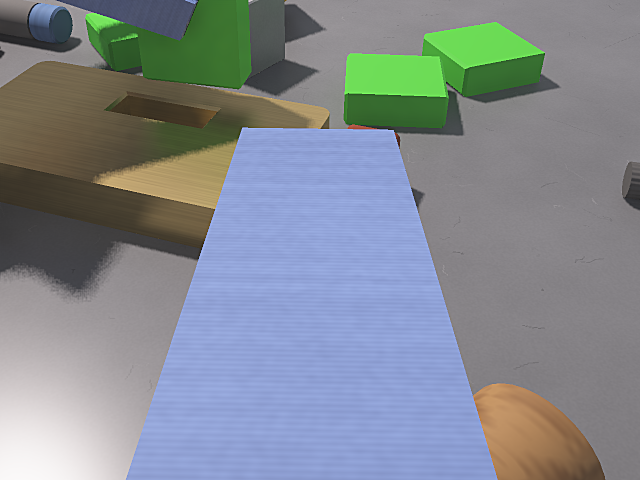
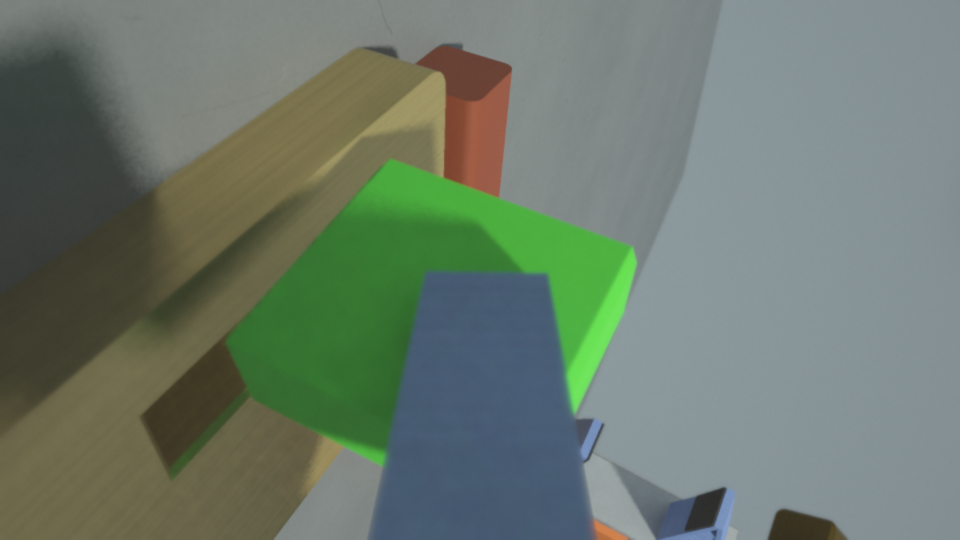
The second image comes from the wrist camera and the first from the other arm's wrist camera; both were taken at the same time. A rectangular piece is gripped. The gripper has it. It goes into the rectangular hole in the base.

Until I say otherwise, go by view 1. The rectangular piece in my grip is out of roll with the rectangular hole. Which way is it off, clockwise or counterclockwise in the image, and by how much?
Counterclockwise, by 7°.
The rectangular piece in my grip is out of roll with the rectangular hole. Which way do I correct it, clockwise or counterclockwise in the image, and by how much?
Clockwise, by 7°.
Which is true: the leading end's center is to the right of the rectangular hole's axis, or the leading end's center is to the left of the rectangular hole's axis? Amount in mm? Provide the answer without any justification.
Right, 12.9 mm
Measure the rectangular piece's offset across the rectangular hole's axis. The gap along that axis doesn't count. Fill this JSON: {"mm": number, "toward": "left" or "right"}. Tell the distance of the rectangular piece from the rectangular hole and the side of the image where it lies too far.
{"mm": 12.9, "toward": "right"}
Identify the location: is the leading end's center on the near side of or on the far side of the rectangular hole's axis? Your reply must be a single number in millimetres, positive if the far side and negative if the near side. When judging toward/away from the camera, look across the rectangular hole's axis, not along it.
7.4
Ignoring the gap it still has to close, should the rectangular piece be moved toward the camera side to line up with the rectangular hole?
Yes
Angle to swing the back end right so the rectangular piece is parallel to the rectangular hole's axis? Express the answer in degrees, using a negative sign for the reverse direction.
0
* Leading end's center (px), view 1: (198, 77)
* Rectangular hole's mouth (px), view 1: (162, 109)
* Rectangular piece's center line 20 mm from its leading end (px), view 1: (192, 20)
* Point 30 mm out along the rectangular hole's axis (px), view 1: (151, 22)
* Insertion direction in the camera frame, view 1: [-0.01, 0.79, 0.62]
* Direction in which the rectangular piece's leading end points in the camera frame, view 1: [-0.01, 0.79, 0.62]
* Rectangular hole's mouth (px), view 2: (254, 350)
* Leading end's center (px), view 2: (318, 269)
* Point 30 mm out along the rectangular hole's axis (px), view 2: (442, 442)
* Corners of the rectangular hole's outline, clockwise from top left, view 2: (148, 415), (324, 245), (331, 303), (175, 471)
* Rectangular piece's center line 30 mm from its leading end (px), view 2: (525, 359)
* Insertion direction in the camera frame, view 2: [-0.89, -0.35, 0.29]
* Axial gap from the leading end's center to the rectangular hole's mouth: 6.8 mm
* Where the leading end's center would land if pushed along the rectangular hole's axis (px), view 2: (275, 251)
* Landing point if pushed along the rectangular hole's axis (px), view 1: (199, 95)
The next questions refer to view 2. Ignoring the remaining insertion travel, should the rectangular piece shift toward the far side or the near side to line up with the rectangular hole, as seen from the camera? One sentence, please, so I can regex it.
It should shift toward the far side.
